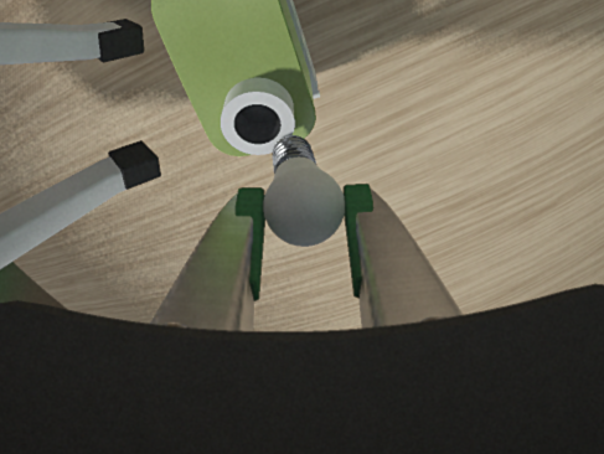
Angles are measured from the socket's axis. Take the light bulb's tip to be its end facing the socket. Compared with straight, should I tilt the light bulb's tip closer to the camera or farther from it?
Closer to the camera.
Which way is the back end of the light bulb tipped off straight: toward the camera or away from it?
The back end is tipped toward the camera.
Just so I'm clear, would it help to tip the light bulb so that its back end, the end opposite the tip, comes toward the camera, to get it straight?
No
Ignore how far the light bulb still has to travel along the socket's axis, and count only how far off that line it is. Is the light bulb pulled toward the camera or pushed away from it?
pushed
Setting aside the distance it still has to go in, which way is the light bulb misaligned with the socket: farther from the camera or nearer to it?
Farther
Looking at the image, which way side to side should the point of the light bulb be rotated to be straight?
Right
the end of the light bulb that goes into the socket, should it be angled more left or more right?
right
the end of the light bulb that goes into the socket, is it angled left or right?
left
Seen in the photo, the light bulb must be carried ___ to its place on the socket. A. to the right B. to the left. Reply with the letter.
B
